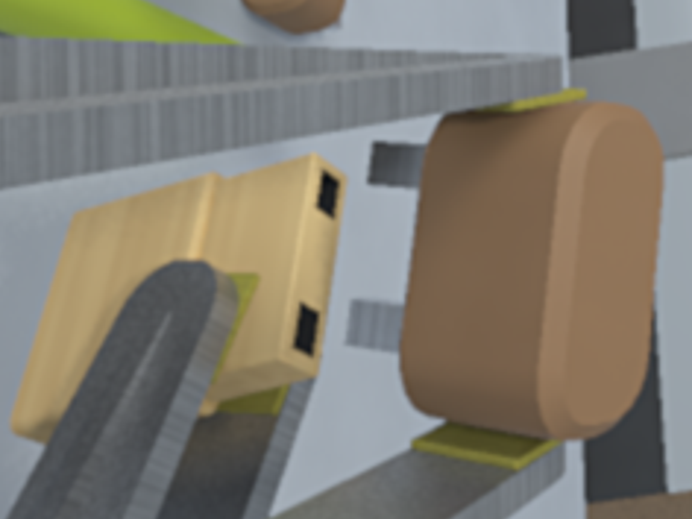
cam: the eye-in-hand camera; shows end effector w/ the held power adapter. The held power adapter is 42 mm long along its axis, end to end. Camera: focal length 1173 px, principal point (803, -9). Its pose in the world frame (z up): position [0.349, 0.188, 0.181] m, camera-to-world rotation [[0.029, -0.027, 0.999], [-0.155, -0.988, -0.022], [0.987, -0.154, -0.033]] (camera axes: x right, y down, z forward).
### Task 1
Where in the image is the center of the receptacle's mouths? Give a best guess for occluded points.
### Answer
(317, 259)

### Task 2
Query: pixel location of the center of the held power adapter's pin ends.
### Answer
(366, 241)

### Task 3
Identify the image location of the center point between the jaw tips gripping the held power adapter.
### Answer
(536, 252)

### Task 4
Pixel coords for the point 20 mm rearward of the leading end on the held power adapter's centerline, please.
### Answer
(479, 253)

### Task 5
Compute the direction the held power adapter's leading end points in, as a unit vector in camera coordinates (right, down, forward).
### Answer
[-0.92, 0.00, 0.40]

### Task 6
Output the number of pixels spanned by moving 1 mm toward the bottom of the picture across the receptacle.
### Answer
6.7

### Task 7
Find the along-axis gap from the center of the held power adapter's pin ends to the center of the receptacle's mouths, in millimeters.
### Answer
12.4 mm

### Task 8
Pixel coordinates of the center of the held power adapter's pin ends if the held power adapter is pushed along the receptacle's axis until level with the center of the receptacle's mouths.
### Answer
(291, 261)

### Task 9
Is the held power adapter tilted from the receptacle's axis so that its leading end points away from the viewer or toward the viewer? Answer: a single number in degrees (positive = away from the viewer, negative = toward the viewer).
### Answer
+12

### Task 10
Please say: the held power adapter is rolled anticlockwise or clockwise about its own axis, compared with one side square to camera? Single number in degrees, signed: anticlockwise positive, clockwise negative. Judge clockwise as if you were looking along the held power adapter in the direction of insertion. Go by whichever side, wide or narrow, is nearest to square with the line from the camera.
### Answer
+5

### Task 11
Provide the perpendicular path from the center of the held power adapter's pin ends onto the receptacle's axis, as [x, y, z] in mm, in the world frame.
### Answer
[5.8, -1.4, 1.1]

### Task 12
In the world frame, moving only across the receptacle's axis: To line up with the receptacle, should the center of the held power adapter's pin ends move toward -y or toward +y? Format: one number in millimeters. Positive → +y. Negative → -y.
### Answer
-1.4

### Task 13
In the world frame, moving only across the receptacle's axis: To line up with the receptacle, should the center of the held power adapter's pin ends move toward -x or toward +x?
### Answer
+x

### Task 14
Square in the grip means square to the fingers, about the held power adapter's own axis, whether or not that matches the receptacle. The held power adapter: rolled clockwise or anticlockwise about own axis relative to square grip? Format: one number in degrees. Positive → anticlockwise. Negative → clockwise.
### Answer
-11

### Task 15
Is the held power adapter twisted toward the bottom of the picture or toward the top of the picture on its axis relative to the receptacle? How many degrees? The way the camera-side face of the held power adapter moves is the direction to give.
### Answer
Down, 23°

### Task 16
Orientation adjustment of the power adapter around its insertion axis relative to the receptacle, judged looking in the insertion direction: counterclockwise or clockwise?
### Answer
clockwise

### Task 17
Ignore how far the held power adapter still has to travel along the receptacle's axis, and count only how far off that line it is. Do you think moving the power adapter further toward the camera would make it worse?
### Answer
Yes

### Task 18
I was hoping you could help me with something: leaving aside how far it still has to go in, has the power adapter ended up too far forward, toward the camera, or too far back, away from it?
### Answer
forward

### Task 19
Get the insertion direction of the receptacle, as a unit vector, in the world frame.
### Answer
[0.15, -0.13, -0.98]

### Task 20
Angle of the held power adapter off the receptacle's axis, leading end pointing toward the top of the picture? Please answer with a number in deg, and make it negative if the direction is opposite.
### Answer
+16

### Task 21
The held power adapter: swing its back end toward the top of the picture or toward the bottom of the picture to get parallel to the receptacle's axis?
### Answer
Up
